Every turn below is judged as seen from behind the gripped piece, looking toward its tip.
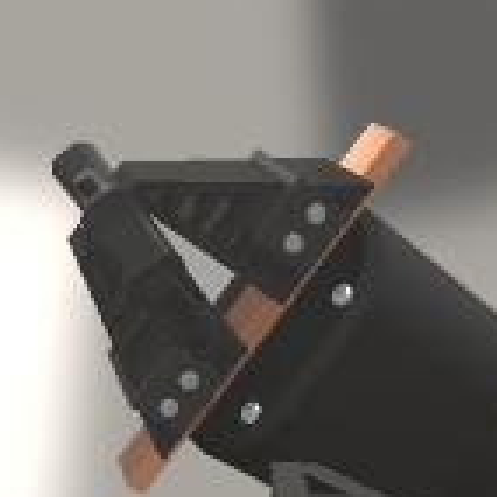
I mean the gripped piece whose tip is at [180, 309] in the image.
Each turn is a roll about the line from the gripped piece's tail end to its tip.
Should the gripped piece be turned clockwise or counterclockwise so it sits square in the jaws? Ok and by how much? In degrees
Clockwise, 18 degrees
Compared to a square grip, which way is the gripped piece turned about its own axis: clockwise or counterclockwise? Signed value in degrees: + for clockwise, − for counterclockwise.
-18
